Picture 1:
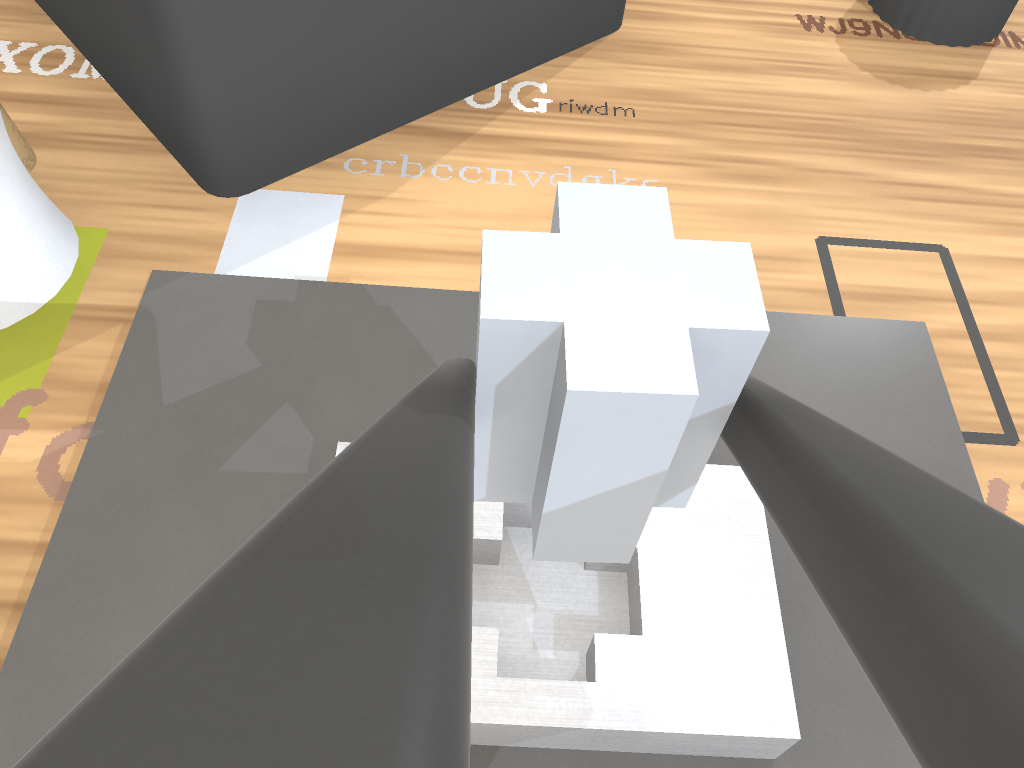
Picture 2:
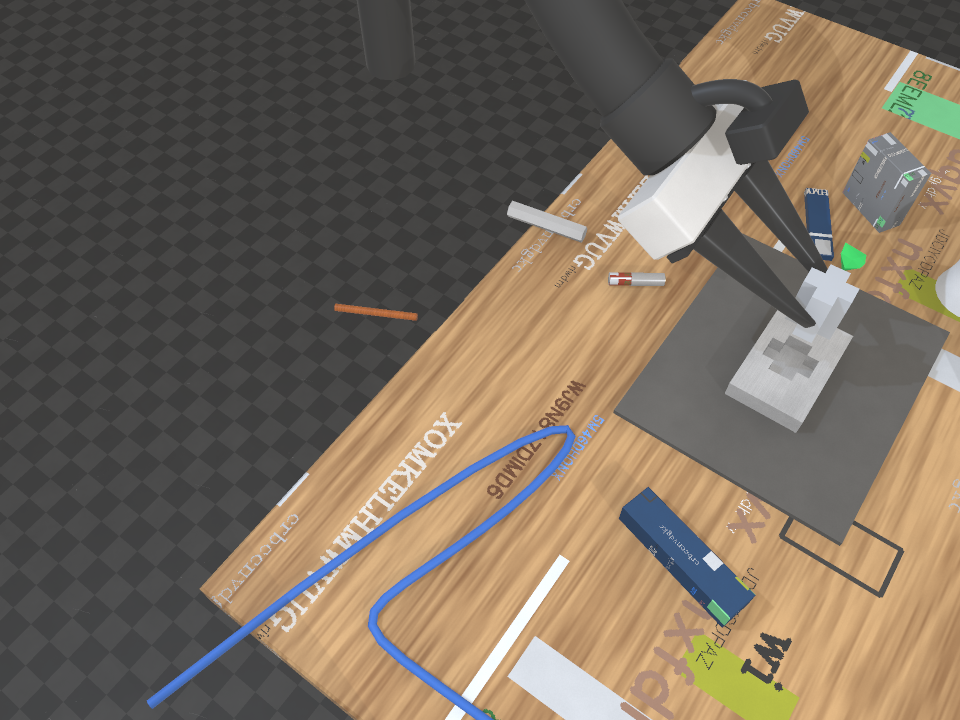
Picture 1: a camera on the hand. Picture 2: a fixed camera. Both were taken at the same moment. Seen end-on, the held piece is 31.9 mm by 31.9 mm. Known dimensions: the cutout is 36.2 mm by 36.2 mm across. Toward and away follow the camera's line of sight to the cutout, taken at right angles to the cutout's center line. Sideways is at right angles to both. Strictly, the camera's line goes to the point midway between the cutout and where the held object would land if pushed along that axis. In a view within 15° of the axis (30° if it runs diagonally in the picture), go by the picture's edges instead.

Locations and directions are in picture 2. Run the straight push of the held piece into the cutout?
Yes. It's lined up and straight, so guide it straight in.
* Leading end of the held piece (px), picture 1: (576, 464)
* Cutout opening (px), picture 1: (546, 585)
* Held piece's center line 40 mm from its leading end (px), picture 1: (620, 285)
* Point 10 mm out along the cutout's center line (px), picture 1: (552, 563)
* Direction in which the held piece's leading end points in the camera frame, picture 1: [-0.07, 0.59, 0.81]
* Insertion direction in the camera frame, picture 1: [-0.07, 0.59, 0.81]
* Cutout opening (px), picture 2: (790, 357)
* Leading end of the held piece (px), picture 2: (810, 322)
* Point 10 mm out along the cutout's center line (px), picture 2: (794, 350)
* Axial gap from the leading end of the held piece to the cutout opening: 44.4 mm
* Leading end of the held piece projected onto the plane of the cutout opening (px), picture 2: (791, 358)
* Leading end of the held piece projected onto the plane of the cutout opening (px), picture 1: (547, 582)
